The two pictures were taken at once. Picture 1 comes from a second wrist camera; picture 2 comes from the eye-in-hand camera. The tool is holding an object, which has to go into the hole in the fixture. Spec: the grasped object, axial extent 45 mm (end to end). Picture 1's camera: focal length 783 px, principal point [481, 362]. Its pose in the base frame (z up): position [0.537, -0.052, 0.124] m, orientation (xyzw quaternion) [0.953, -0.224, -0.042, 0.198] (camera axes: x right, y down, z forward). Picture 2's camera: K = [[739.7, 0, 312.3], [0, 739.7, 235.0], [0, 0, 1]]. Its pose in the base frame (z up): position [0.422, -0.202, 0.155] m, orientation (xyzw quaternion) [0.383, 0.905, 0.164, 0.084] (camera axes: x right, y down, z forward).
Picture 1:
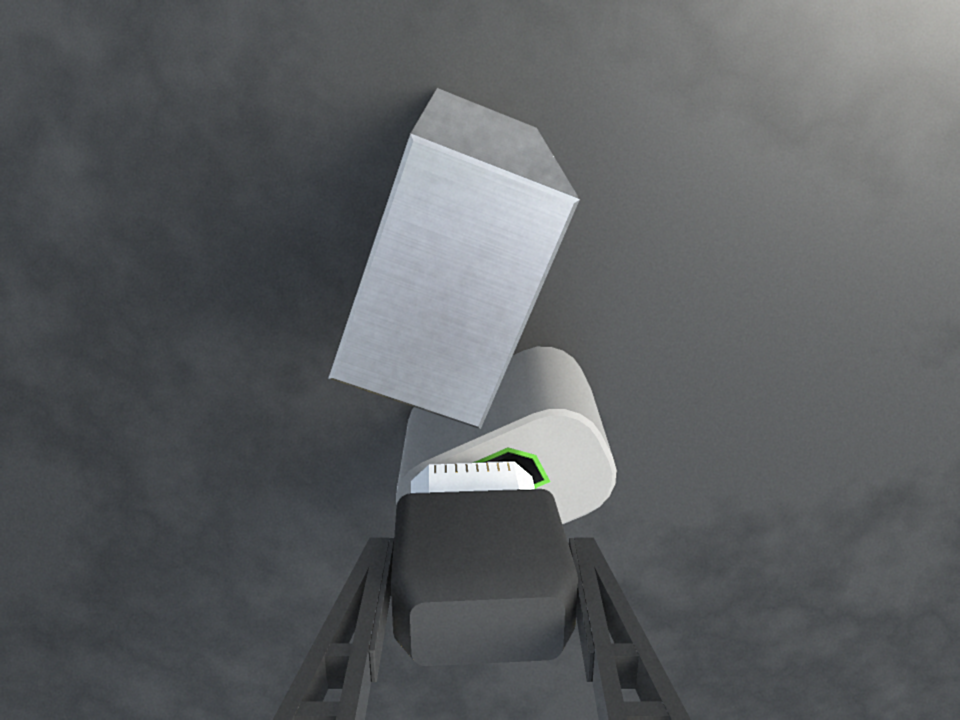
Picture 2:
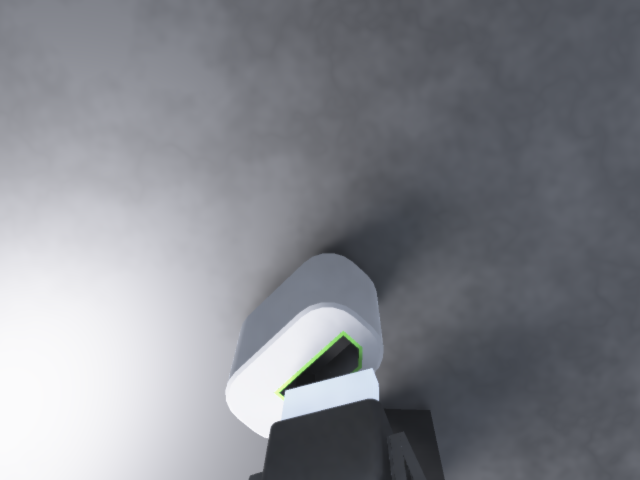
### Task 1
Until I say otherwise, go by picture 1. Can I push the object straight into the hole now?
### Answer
No. Tilt the object's tail end 3° left and 3° away from the camera, pivoting on its tip. Roll it 26° counterclockwise, as seen from its tail end. Move the object 2 mm right and 3 mm away from the camera. Then guide it straight in.
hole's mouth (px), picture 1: [480, 485]
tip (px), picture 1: [471, 482]
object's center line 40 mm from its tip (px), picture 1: [485, 611]
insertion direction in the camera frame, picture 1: [-0.01, -0.40, 0.92]
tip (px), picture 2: [333, 391]
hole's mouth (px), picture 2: [323, 375]
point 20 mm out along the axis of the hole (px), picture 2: [322, 419]
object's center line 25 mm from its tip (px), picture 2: [330, 458]
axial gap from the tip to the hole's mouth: 4 mm
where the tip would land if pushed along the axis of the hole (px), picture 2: [333, 383]
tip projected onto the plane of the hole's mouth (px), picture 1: [471, 471]
